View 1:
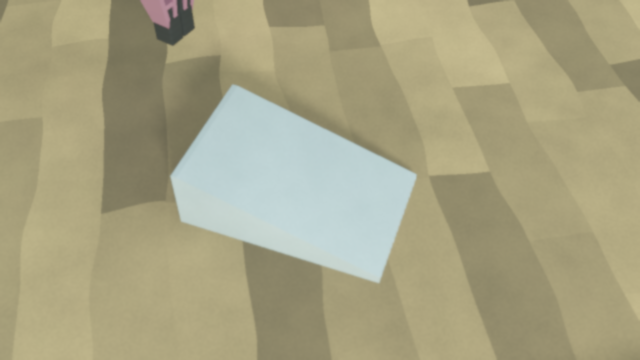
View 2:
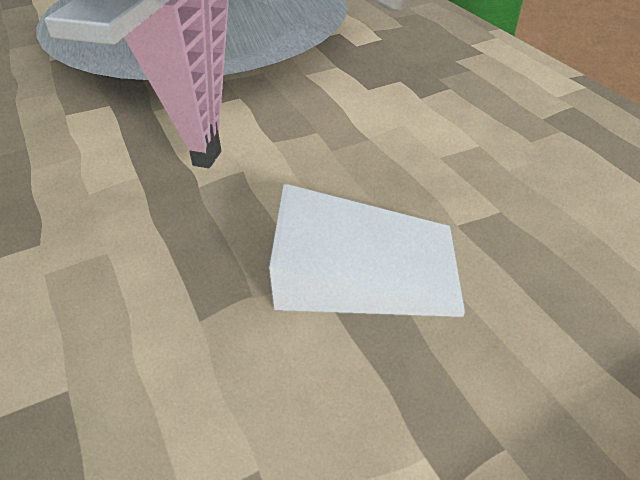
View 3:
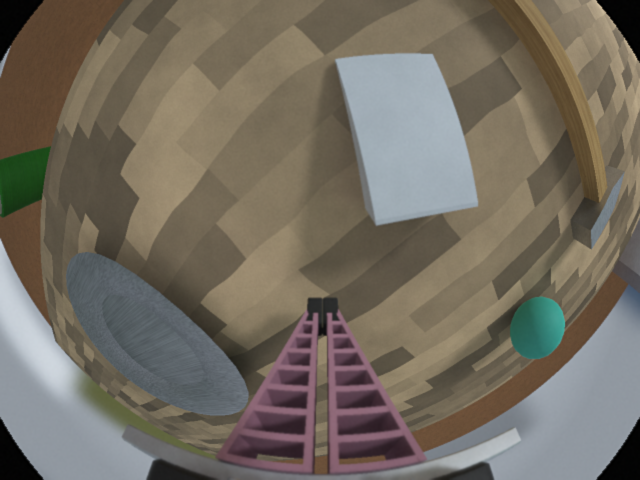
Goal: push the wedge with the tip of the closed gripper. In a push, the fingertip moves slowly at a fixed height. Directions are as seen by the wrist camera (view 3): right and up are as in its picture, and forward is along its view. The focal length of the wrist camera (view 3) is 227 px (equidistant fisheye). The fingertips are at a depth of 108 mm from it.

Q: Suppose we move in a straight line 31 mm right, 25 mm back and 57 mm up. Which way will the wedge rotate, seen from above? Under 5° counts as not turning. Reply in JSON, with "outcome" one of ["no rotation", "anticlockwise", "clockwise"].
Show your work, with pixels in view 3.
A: The push goes from (322, 304) to (401, 176).
In view 3, it goes mostly up.
The center of mass is at (410, 146). Projected to the push's height, it's at (417, 147).
The push's line passes through the center of mass.
Pushing up, through the center of mass, slides it with almost no turn.
Answer: {"outcome": "no rotation"}
